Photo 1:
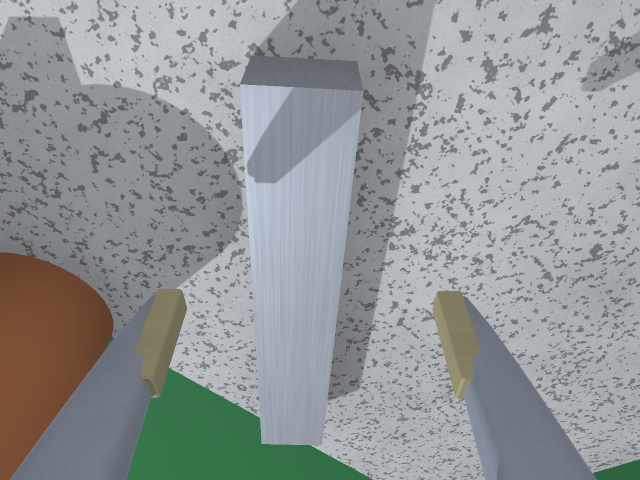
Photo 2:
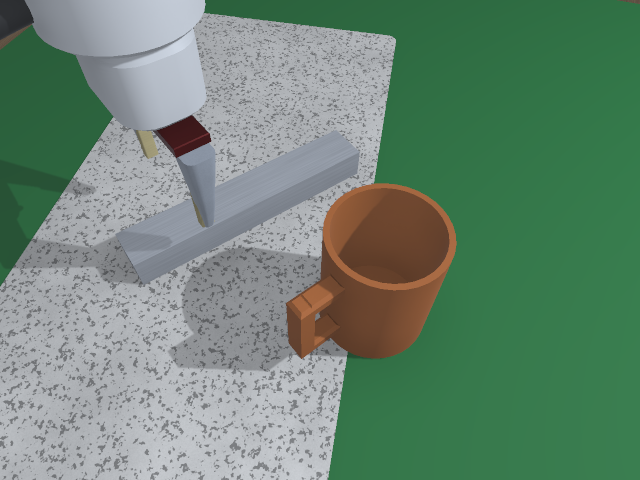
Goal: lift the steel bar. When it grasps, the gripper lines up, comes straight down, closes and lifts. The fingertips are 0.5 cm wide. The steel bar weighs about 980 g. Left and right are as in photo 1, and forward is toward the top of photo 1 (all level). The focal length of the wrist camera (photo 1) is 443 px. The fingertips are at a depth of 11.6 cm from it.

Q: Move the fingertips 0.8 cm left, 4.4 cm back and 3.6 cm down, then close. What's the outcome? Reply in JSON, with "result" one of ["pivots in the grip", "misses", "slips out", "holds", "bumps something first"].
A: {"result": "holds"}
